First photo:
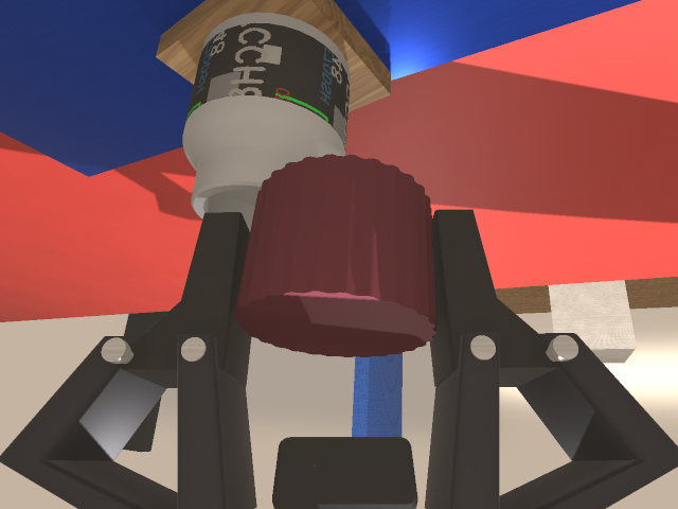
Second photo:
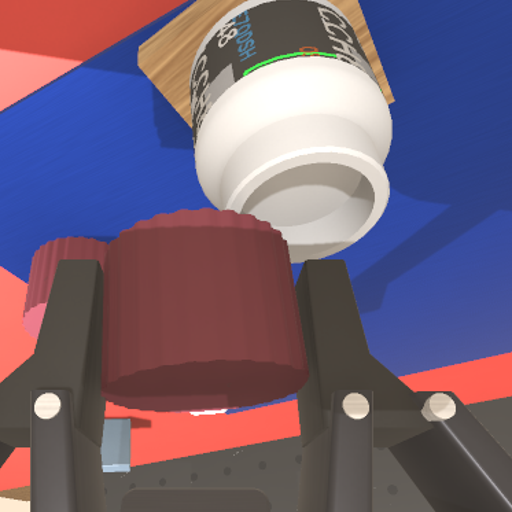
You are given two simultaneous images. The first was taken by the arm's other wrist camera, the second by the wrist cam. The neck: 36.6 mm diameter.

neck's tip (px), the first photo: (257, 216)
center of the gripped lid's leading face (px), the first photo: (343, 212)
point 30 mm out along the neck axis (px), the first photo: (243, 320)
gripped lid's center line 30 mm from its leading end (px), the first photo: (335, 325)
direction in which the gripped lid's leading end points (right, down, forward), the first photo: [0.07, -0.88, 0.47]
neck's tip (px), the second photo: (305, 215)
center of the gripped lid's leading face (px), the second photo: (196, 263)
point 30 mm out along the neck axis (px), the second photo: (334, 333)
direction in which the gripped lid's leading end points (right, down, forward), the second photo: [-0.07, -0.91, 0.41]
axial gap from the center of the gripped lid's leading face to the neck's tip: 3.2 mm
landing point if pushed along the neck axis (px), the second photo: (196, 252)
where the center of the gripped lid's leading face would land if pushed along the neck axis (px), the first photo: (344, 201)
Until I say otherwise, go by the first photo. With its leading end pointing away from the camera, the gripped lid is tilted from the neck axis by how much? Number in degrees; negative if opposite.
+8
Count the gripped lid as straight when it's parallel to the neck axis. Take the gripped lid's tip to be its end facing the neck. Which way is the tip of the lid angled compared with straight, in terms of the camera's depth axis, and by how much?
Away from the camera, 8°
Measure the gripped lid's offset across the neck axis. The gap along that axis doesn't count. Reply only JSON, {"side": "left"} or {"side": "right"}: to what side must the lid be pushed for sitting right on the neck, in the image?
{"side": "left"}
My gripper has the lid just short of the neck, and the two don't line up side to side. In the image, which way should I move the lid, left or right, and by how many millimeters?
Left, 22.7 mm
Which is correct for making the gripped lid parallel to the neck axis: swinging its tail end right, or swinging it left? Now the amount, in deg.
right, 1 deg
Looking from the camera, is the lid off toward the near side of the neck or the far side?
Near side
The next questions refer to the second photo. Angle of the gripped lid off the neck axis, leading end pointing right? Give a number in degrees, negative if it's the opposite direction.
+1
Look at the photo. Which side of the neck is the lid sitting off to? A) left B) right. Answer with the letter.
A
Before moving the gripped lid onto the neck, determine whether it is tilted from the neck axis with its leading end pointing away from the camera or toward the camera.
toward
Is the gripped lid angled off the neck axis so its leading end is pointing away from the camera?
no
